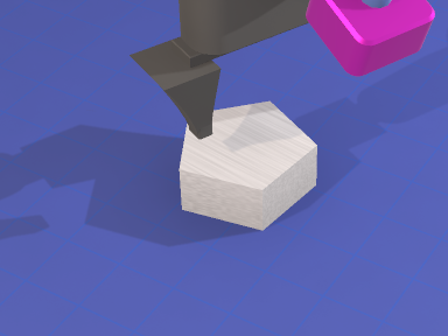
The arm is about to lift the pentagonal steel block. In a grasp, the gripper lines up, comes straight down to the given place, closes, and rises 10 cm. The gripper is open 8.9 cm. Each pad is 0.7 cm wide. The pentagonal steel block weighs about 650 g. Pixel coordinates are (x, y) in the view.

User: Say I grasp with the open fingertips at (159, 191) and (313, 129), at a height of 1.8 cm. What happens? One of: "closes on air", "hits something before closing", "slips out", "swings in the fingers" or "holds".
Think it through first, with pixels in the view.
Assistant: Way in: clear.
The fingers overlap it by 0.9 cm from their tips.
Width at the pads: 6.5 cm
Once gripped, the pads press on it head-on.
Weight: about 650 g
Center of mass: (244, 163), 0.3 cm horizontally from the middle of where it's gripped
The pads can hold that.
Answer: holds
